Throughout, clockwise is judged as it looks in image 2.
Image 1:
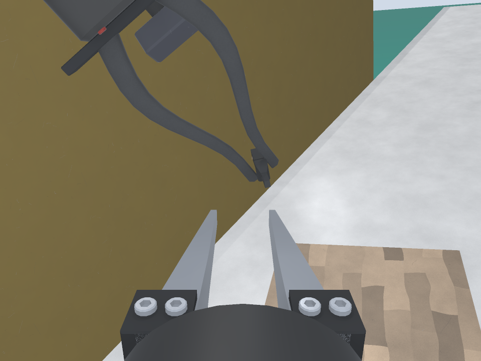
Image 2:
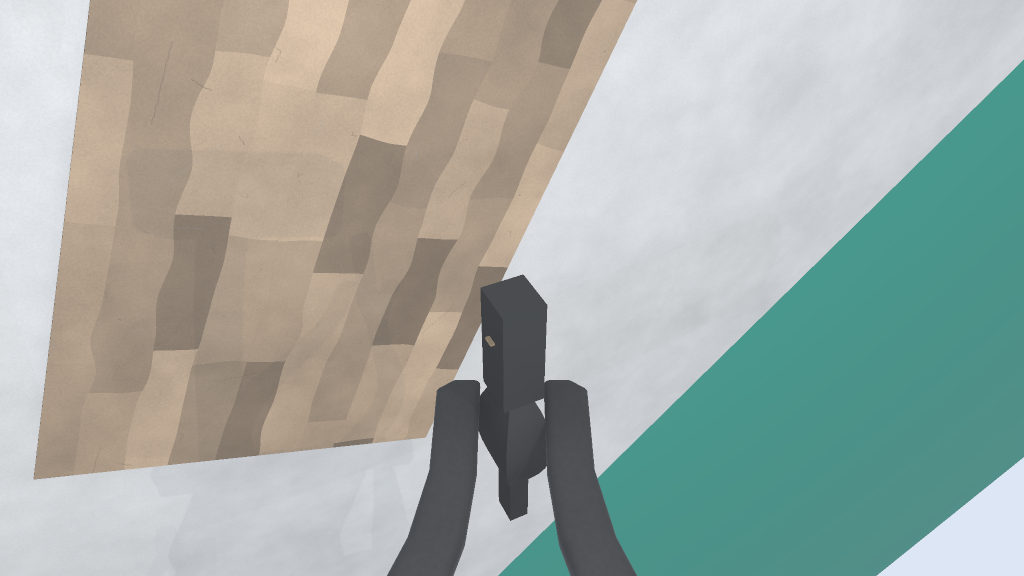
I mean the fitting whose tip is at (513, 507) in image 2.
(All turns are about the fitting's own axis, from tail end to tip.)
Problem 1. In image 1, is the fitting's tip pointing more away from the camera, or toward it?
Toward

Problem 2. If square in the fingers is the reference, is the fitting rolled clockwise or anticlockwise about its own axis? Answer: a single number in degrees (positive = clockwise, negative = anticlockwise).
-26.0

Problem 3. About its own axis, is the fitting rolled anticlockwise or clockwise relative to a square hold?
Anticlockwise
